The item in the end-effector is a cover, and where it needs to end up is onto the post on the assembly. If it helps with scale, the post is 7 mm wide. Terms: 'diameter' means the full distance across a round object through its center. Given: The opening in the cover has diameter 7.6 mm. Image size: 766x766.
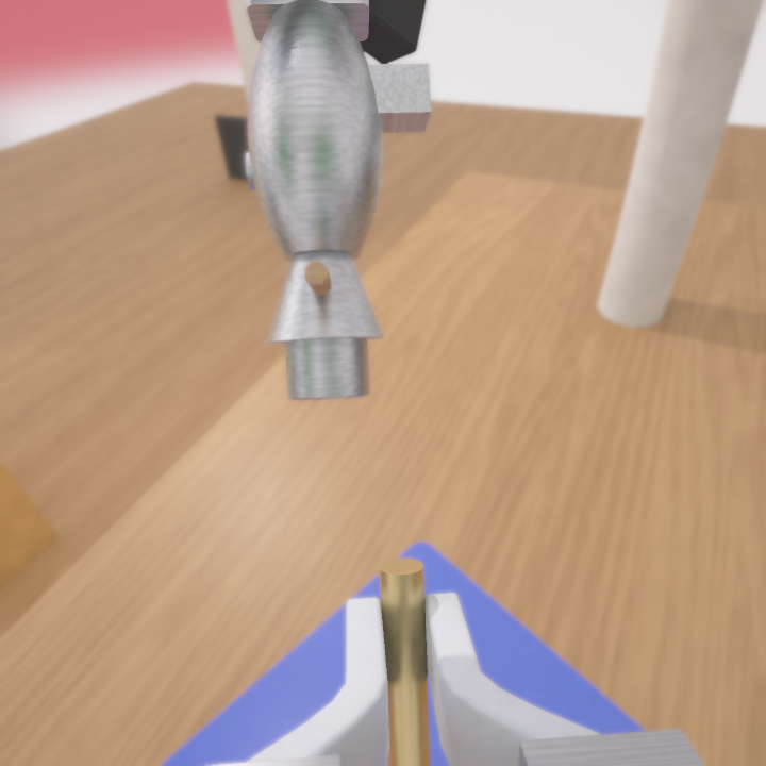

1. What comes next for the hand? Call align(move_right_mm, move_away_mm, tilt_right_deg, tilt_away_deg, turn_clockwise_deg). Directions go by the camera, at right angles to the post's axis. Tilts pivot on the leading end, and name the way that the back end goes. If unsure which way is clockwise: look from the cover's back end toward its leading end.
align(9.7, 6.9, 0, 0, 0)
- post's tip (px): [401, 565]
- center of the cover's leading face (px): [329, 396]
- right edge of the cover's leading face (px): [370, 394]
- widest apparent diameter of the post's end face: 44 px
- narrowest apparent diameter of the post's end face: 17 px
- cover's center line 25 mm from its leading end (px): [320, 219]
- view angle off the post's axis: 69°
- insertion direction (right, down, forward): [0.04, 1.00, 0.05]
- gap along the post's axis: 27.8 mm
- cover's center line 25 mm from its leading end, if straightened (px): [321, 219]
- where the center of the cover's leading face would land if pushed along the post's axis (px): [337, 587]
